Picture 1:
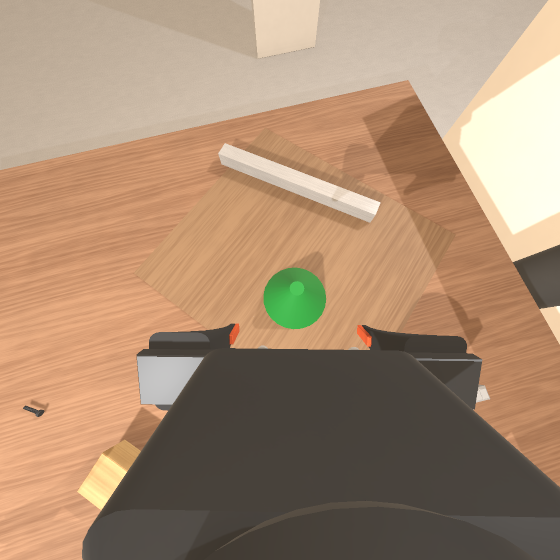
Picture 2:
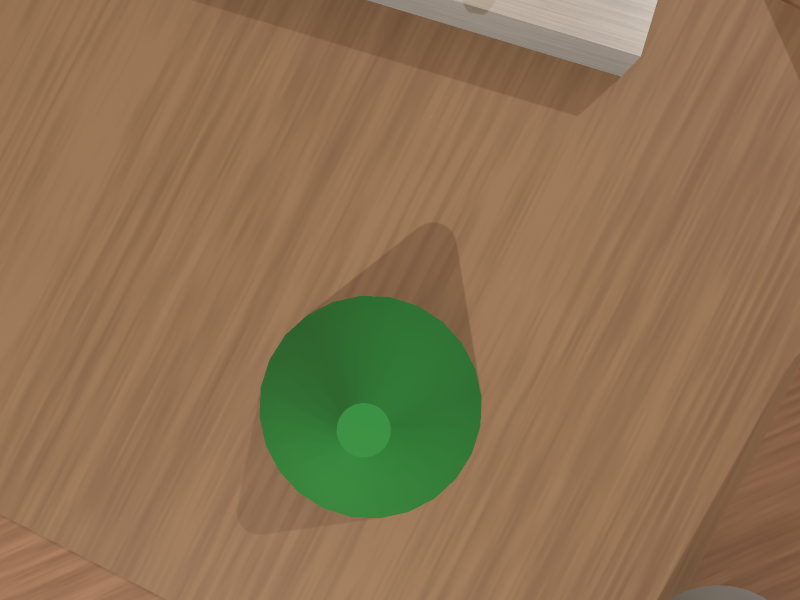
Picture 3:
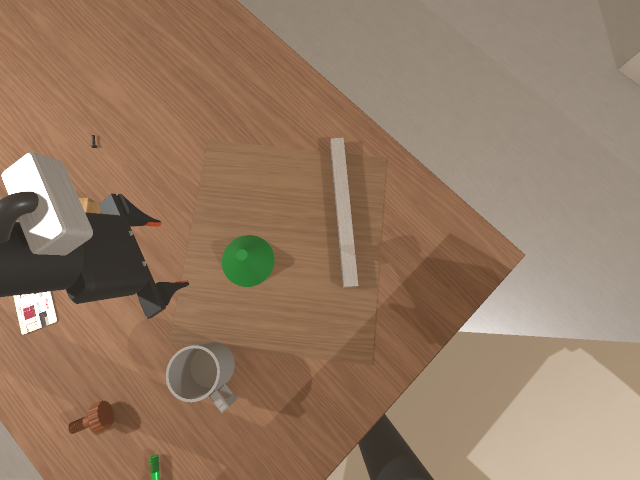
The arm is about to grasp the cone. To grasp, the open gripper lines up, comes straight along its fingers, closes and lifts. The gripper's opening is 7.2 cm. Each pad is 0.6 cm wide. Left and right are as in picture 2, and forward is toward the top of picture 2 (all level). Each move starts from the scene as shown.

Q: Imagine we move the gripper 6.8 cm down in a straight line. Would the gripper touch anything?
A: No.

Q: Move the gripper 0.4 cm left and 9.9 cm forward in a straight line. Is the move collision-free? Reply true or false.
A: true
